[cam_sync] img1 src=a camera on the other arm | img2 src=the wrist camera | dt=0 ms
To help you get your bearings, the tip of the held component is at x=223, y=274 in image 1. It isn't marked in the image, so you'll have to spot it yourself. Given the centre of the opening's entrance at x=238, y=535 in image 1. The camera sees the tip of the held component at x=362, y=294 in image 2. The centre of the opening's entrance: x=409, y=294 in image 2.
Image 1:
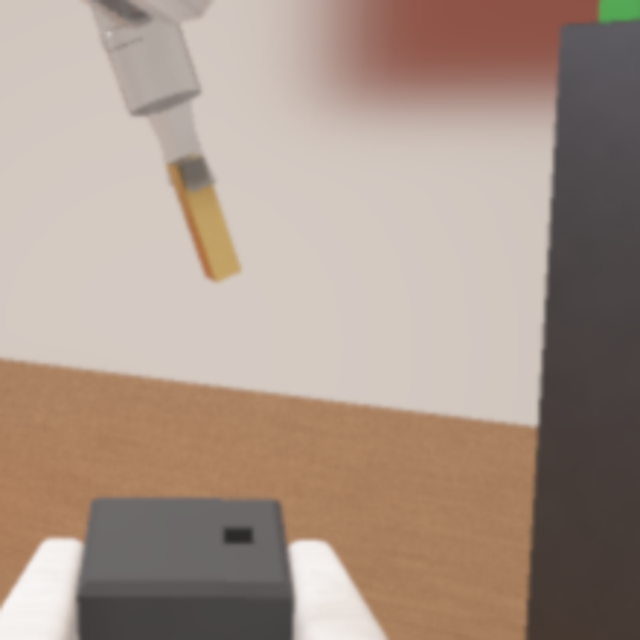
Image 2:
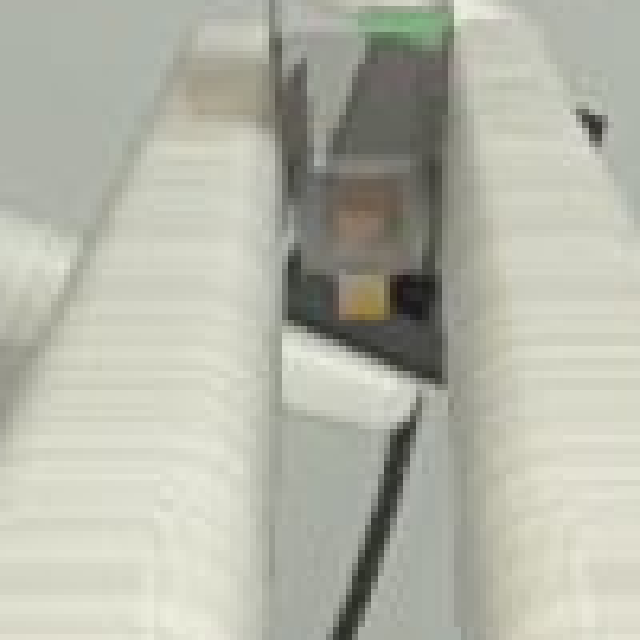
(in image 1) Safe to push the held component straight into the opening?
No. Swing the held component's tail end 19° right, pivoting on its tip. Twist it 23° clockwise, as seen from its tail end. Move the held component 2.8 mm right. Then guide it straight in.
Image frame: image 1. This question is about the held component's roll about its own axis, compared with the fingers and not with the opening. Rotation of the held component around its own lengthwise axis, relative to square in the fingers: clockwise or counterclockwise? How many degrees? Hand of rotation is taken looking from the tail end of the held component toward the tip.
Can't tell exactly from this view: somewhere between 12° clockwise and 25° counterclockwise. A closer look or another angle would help.
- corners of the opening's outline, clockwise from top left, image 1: x=223, y=527, x=252, y=527, x=254, y=543, x=224, y=543
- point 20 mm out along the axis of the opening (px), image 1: x=242, y=407
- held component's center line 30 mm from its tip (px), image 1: x=144, y=43
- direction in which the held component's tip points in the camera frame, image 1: [0.33, 0.88, 0.35]
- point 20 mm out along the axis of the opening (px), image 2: x=382, y=311
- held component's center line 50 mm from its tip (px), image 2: x=361, y=94
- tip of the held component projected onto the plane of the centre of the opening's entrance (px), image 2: x=418, y=265
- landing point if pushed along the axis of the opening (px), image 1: x=218, y=535
